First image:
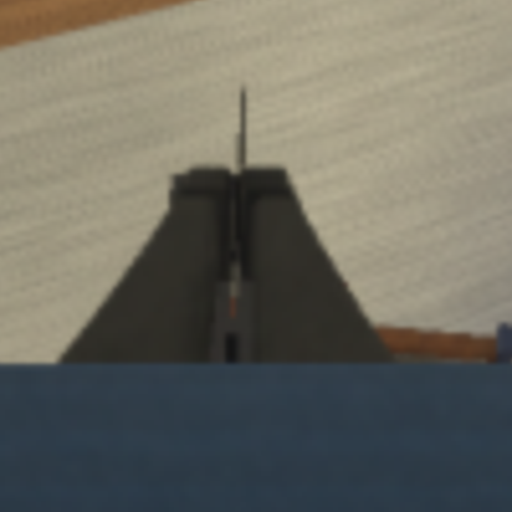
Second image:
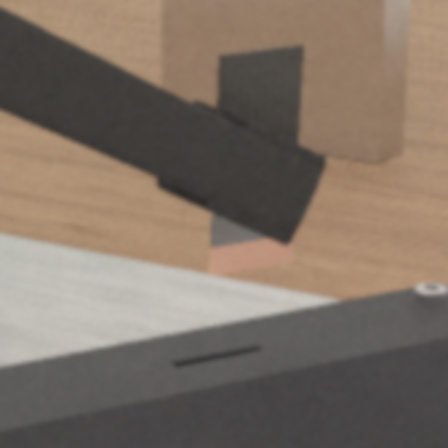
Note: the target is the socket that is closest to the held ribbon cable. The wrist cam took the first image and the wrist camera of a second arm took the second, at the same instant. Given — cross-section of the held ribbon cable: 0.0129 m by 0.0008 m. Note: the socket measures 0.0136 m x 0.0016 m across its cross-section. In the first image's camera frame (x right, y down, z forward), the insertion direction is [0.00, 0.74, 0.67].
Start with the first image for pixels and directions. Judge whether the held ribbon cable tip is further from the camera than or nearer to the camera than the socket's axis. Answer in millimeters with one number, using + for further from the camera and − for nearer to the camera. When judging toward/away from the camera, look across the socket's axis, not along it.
4.9
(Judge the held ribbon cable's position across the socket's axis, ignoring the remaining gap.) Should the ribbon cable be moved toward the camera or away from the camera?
toward the camera
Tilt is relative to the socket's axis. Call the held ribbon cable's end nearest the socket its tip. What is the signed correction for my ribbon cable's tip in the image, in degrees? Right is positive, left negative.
3.2°
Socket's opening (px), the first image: [231, 367]
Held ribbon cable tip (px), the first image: [232, 285]
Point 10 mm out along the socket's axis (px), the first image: [230, 319]
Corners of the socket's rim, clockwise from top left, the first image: [226, 334], [237, 334], [236, 402], [225, 402]
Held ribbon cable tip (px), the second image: [251, 268]
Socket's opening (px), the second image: [218, 355]
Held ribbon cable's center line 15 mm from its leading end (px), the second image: [256, 161]
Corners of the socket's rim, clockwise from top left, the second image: [172, 362], [257, 345], [263, 349], [178, 366]
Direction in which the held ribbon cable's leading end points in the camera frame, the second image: [-0.03, 0.90, 0.44]
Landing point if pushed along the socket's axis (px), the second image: [249, 350]
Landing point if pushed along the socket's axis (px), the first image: [233, 343]
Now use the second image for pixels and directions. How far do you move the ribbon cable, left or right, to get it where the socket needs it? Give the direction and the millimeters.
4.3 mm left
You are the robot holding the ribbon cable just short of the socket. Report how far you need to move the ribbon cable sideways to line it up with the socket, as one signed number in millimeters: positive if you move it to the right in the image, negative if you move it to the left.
-4.3 mm
